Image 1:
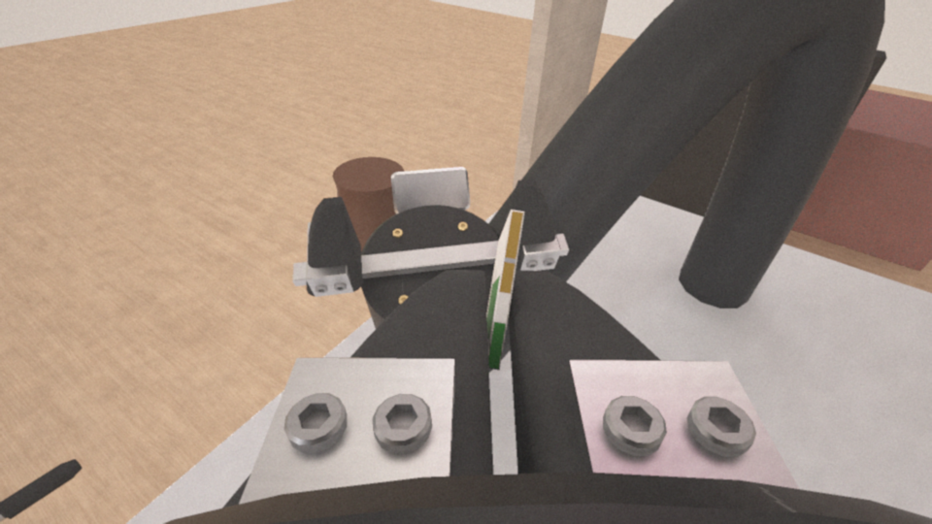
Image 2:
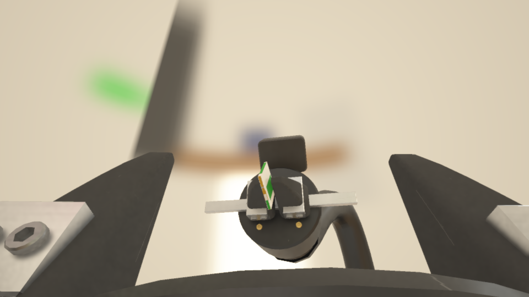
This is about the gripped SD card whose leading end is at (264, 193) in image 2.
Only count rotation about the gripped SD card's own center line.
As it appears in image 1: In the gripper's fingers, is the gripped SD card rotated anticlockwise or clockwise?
Clockwise
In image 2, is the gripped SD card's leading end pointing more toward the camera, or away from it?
Toward
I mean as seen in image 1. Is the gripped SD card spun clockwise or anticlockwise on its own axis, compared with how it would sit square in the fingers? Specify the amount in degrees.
9° clockwise
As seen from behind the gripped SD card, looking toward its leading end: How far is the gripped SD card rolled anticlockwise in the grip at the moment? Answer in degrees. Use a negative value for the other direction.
-9
